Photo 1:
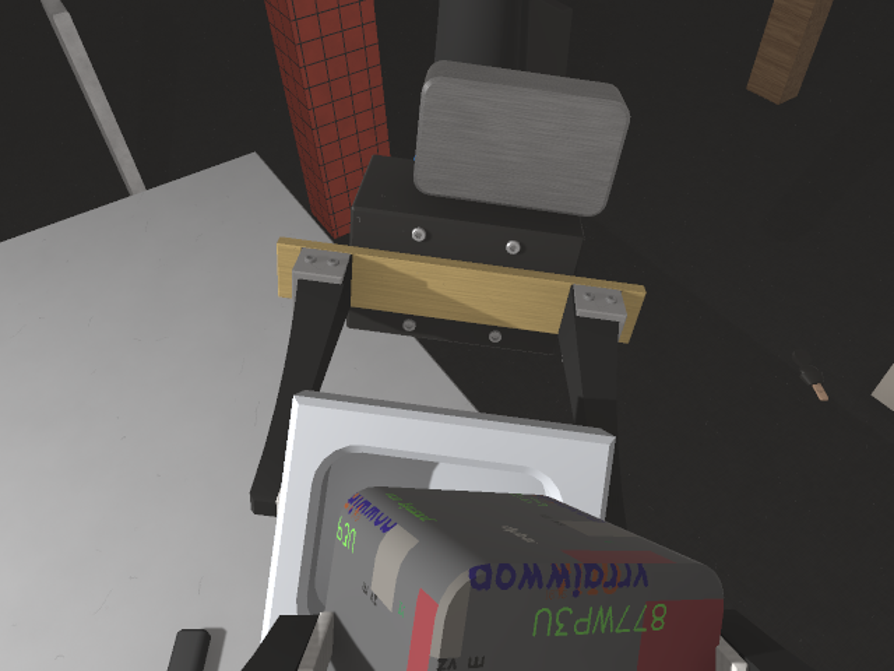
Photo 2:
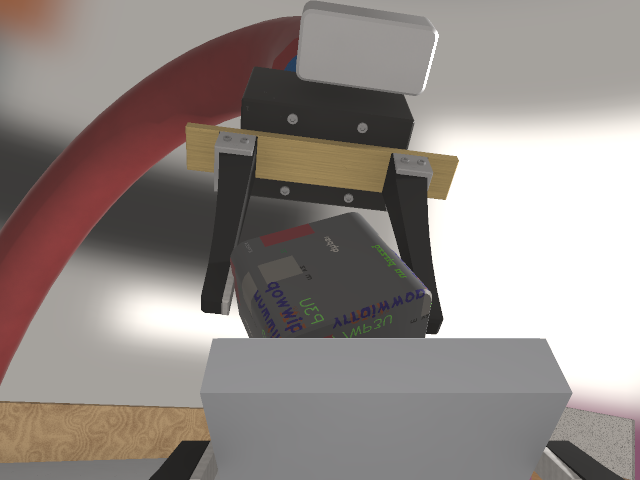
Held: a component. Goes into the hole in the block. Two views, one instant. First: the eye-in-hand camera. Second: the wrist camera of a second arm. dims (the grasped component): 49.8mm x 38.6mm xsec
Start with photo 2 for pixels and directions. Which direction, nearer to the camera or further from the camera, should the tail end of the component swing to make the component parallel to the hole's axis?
Further
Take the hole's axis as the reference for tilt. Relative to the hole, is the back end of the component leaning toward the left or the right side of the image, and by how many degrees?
Toward the left side, 24 degrees
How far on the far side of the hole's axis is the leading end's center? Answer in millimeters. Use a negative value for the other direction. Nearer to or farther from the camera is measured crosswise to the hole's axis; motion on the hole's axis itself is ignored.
-1
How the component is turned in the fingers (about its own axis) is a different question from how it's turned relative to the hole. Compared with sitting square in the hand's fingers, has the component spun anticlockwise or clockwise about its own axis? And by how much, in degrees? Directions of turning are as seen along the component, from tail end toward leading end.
Clockwise, 9 degrees
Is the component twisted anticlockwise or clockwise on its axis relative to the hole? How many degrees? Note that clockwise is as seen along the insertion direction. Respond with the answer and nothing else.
Clockwise, 1 degree
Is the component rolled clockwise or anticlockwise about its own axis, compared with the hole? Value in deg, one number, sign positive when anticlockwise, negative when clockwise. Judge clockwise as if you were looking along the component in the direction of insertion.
-1
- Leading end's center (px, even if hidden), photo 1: (448, 587)
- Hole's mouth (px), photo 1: (430, 557)
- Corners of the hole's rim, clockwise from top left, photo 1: (325, 449), (559, 479), (535, 664), (300, 635)
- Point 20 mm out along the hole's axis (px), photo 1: (430, 591)
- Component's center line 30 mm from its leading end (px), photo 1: (531, 658)
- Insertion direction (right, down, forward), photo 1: [-0.02, 0.00, 1.00]
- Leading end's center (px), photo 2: (357, 357)
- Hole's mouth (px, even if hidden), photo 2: (375, 416)
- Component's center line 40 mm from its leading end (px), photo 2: (305, 274)
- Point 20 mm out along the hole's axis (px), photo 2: (369, 357)
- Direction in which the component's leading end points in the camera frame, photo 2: [0.41, 0.56, -0.72]
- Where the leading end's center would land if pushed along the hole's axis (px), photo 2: (362, 414)
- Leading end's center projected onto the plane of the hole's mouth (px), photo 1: (446, 555)
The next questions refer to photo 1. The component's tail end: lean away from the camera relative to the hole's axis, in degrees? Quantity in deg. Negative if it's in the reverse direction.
3
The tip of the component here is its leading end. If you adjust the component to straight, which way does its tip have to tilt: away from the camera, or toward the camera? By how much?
Away from the camera, 3 degrees
